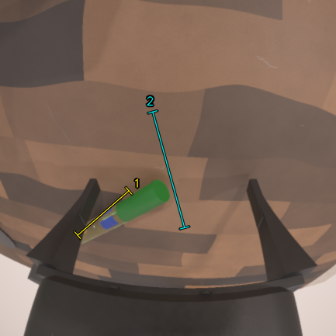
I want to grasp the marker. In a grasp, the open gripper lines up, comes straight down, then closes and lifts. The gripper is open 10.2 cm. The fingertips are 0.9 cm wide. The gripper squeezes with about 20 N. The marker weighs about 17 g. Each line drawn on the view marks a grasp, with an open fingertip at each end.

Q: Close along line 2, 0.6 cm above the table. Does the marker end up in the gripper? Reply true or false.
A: false
